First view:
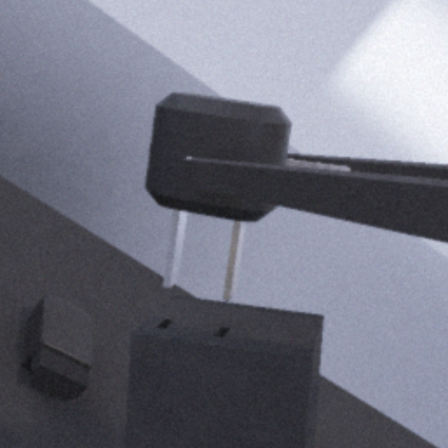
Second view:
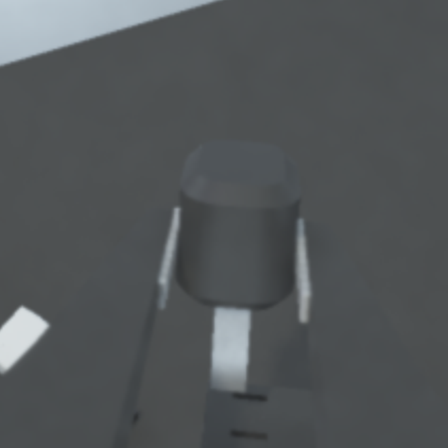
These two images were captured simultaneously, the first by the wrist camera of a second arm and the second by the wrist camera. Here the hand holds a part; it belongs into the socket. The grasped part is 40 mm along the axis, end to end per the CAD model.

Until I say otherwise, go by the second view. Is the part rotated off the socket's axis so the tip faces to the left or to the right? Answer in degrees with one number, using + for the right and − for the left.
0
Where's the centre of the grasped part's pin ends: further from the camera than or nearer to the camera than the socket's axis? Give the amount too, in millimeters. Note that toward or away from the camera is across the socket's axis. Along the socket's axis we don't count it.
2 mm nearer
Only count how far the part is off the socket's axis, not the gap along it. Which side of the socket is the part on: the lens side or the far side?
the lens side
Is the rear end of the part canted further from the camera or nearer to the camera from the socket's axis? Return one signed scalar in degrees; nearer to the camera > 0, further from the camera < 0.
+5
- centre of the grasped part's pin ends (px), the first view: (199, 291)
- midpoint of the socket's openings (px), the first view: (193, 327)
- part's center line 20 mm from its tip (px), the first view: (212, 197)
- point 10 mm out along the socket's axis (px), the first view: (196, 282)
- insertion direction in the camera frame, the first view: [-0.06, 1.00, 0.07]
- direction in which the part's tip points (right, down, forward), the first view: [-0.13, 0.99, 0.10]
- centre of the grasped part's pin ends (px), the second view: (229, 368)
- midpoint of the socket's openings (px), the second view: (249, 415)
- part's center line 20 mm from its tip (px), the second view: (235, 266)
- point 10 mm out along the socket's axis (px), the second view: (253, 362)
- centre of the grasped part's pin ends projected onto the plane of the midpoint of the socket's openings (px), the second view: (225, 418)
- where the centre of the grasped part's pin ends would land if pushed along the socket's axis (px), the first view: (196, 335)
